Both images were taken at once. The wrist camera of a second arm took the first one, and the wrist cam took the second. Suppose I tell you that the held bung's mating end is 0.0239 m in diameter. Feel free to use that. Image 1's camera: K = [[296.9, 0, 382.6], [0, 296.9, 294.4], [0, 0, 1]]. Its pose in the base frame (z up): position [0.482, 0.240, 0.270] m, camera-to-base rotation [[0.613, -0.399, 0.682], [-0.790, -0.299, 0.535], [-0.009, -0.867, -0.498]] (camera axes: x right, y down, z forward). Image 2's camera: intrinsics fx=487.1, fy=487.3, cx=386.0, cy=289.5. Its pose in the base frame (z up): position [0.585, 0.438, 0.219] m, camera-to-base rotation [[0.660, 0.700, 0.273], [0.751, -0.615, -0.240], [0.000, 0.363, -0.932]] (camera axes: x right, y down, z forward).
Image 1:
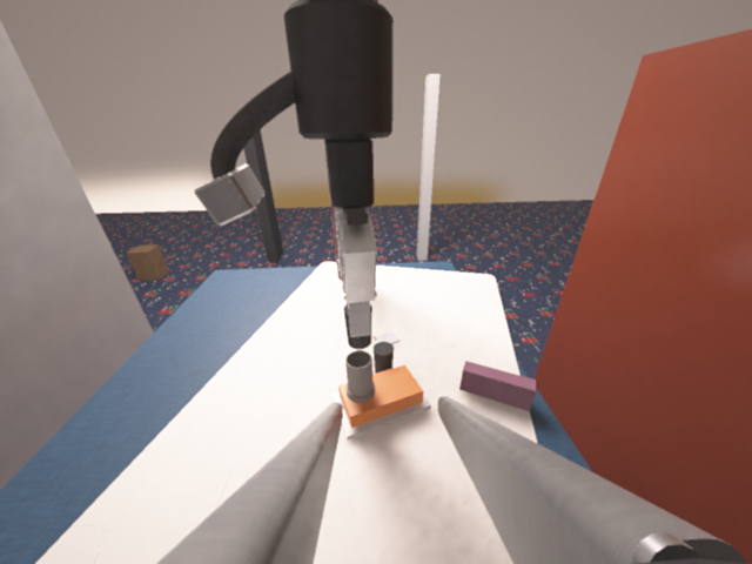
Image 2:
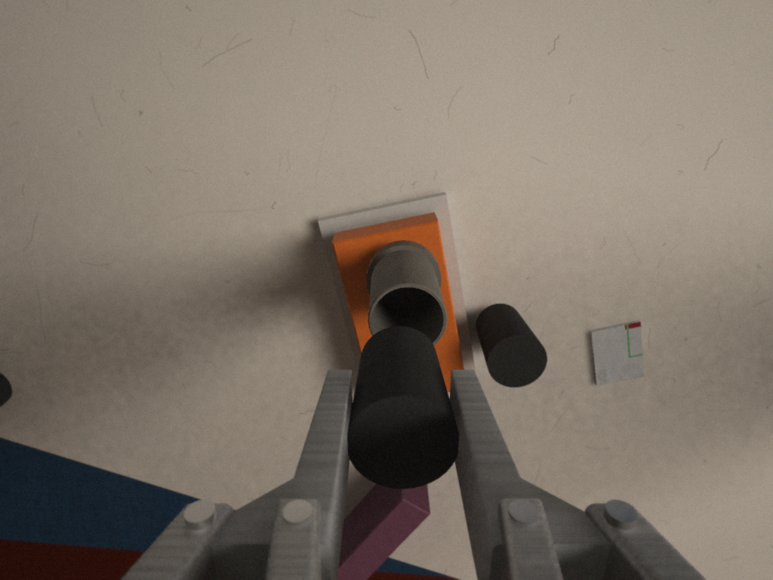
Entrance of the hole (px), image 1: [358, 358]
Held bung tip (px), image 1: [359, 341]
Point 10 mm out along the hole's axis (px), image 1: [358, 351]
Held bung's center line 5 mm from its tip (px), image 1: [359, 337]
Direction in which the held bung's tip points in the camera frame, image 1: [0.01, 0.87, 0.50]
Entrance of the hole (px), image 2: [407, 320]
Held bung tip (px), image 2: [399, 360]
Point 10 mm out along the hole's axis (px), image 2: [408, 333]
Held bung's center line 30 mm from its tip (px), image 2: [402, 424]
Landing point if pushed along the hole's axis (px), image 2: [397, 325]
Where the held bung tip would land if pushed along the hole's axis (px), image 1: [361, 360]

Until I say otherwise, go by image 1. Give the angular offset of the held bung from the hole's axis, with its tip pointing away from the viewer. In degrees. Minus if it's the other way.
0

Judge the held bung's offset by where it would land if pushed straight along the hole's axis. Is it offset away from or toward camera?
Toward

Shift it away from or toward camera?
Away

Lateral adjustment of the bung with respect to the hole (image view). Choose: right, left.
Left

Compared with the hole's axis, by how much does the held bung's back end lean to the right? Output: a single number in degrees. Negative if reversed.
0

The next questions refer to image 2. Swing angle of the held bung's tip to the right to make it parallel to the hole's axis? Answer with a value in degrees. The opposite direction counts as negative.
0
